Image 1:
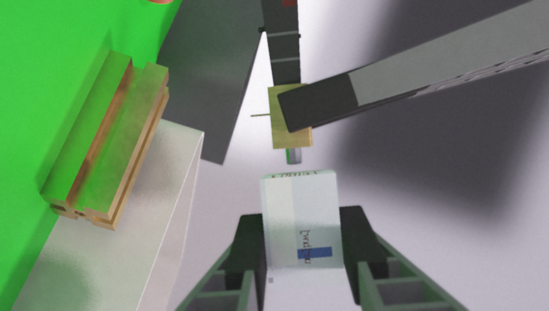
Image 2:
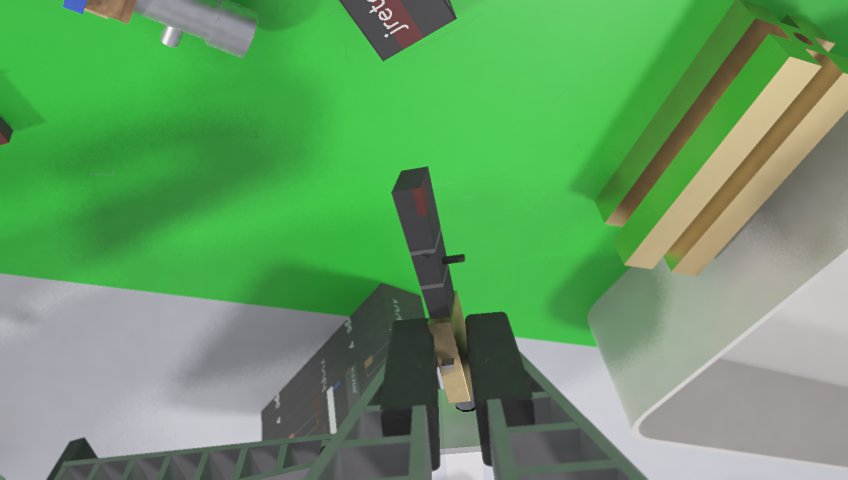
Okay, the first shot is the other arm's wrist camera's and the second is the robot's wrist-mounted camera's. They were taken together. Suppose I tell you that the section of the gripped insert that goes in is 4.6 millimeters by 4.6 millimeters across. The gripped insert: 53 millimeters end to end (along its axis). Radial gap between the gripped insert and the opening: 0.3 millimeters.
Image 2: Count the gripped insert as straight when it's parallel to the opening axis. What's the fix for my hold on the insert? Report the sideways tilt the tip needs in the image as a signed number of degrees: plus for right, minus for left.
-8°

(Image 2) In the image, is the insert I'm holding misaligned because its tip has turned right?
Yes

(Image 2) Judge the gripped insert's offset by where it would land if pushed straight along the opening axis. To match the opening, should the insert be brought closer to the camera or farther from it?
Farther

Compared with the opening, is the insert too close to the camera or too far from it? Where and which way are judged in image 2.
Too close

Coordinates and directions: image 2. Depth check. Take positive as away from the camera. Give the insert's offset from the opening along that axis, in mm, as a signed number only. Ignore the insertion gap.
-3
